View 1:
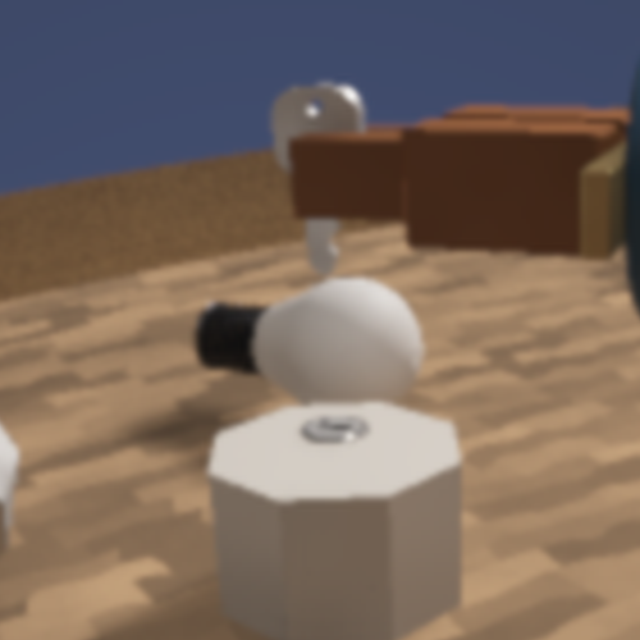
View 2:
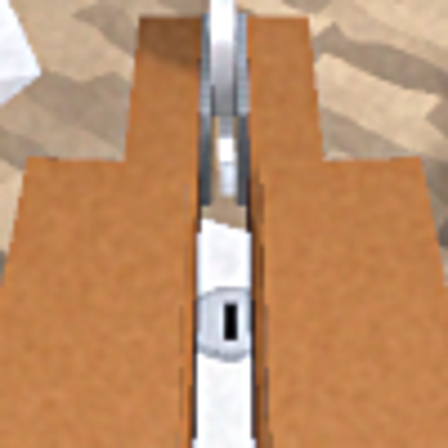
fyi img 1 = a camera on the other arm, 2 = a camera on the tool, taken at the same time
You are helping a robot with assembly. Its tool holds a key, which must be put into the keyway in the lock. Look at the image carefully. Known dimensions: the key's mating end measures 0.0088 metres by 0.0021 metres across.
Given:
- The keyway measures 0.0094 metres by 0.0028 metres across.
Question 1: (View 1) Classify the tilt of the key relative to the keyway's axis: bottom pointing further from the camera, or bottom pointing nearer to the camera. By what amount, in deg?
0°
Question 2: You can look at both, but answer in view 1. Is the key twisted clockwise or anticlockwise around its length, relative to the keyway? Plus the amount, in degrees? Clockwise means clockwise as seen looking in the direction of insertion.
Can't tell exactly from this view: somewhere between 7° clockwise and 21° anticlockwise. I'd look again from closer, or from another side.
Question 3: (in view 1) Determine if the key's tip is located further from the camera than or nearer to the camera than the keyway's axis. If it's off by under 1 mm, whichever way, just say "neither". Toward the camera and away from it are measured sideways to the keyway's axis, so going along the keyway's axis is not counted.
neither
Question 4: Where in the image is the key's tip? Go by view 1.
(326, 274)
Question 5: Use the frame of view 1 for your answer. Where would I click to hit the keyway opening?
(334, 426)
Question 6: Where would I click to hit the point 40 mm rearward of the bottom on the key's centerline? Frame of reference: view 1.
(317, 117)
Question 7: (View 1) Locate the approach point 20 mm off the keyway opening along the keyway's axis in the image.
(330, 354)
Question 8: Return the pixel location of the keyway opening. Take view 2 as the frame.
(231, 321)
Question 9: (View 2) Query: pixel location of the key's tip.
(228, 189)
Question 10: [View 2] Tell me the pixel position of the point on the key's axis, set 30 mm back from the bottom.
(224, 58)
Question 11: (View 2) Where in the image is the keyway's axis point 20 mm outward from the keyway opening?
(229, 262)
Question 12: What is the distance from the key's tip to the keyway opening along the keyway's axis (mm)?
41.3 mm
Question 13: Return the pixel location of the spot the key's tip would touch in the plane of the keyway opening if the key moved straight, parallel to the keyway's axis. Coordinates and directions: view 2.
(232, 321)
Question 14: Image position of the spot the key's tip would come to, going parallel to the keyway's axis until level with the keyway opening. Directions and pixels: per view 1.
(335, 426)
